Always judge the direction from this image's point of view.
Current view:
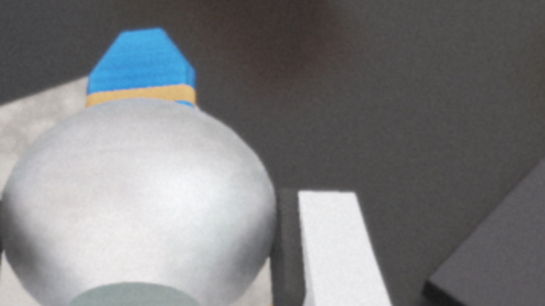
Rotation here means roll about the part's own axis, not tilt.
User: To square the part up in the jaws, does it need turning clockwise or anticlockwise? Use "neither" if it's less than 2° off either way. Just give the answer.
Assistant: Clockwise
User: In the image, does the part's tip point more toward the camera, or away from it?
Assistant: Away
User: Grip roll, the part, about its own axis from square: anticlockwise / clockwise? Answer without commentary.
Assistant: Anticlockwise
